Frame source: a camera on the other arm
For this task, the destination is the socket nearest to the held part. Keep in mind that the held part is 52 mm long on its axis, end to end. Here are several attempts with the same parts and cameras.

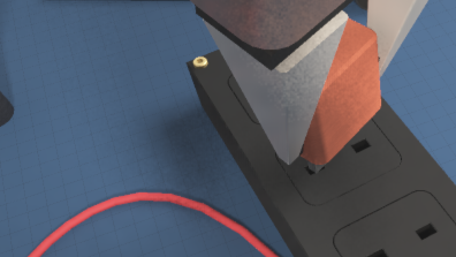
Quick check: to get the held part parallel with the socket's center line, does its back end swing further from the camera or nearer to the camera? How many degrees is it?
0 degrees

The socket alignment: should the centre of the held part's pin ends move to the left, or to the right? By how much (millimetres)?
right, 0.8 mm

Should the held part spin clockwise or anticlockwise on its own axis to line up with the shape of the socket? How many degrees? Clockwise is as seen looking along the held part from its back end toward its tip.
clockwise, 22 degrees

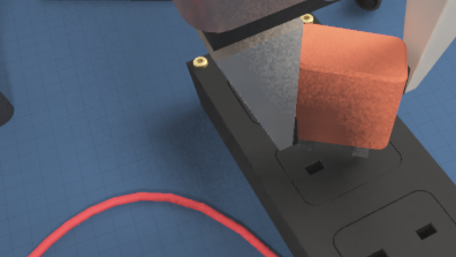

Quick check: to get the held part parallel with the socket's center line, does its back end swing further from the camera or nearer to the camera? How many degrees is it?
nearer, 2 degrees

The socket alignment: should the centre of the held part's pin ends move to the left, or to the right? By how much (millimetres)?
right, 1.8 mm

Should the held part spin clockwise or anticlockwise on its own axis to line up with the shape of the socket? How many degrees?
anticlockwise, 32 degrees

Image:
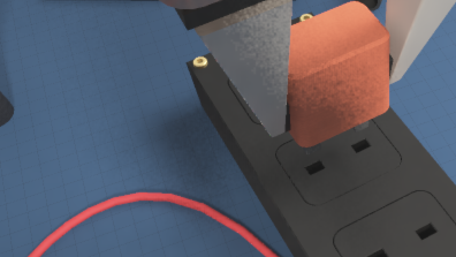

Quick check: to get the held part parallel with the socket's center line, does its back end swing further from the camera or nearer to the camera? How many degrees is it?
0 degrees

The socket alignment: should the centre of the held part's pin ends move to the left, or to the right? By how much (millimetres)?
0.0 mm

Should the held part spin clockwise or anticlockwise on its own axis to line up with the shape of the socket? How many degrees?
0 degrees

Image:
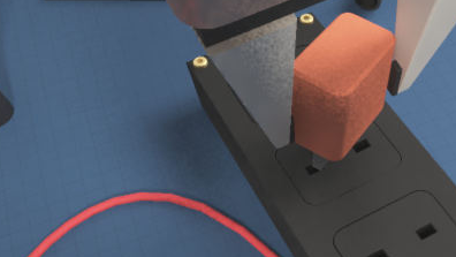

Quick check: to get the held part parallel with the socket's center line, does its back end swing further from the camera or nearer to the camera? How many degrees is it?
0 degrees

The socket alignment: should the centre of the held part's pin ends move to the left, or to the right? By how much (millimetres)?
right, 1.1 mm

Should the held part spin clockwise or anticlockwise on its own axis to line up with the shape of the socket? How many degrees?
clockwise, 30 degrees

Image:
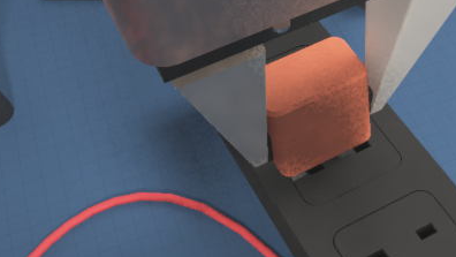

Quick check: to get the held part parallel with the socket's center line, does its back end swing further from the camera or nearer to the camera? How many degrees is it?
further, 1 degree

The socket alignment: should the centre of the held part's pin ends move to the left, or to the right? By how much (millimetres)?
right, 7.5 mm

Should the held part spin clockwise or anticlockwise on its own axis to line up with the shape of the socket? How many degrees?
0 degrees

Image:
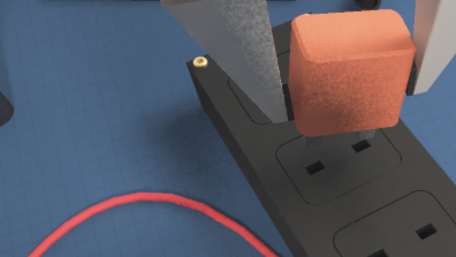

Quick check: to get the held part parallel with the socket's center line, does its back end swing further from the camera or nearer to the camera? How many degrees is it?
nearer, 3 degrees

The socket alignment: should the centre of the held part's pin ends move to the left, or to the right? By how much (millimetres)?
left, 0.8 mm

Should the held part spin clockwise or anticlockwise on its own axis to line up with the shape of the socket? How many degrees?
anticlockwise, 13 degrees

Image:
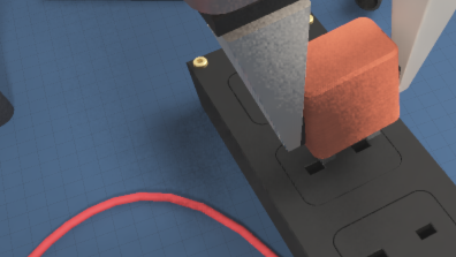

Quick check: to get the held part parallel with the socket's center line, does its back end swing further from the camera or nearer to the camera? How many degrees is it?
further, 1 degree

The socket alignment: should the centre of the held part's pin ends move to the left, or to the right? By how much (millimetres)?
left, 5.1 mm

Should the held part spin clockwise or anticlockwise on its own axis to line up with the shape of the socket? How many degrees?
clockwise, 2 degrees
